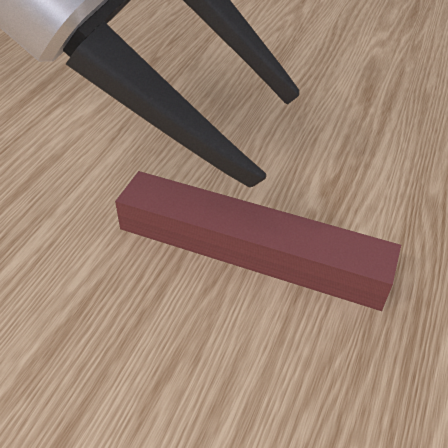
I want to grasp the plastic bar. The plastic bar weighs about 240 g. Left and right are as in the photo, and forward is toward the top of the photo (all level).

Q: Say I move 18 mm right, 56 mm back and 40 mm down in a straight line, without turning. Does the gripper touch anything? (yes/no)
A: no
